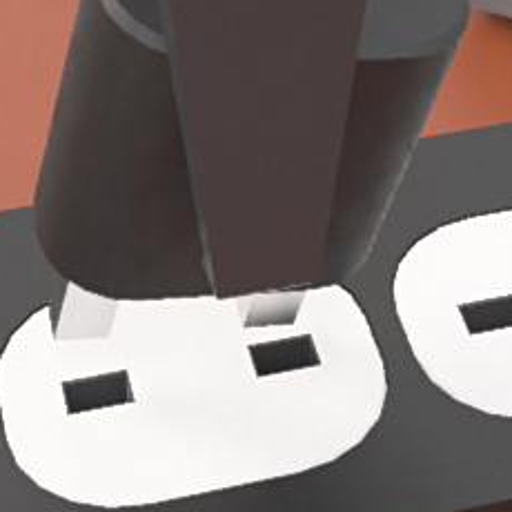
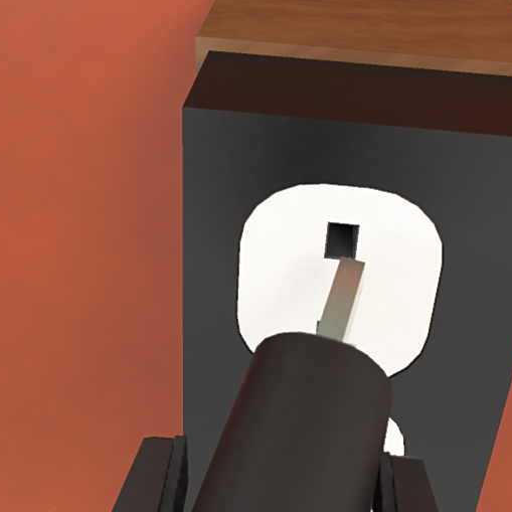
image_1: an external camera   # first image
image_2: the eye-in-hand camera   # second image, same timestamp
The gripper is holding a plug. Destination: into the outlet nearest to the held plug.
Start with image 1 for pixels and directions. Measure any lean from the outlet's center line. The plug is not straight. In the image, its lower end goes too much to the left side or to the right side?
left

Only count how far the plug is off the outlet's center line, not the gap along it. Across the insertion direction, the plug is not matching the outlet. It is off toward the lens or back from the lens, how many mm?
Back from the lens, 2.0 mm.

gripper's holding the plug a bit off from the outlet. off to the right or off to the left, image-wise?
to the left

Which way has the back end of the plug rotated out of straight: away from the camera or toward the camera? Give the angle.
Toward the camera, 10°
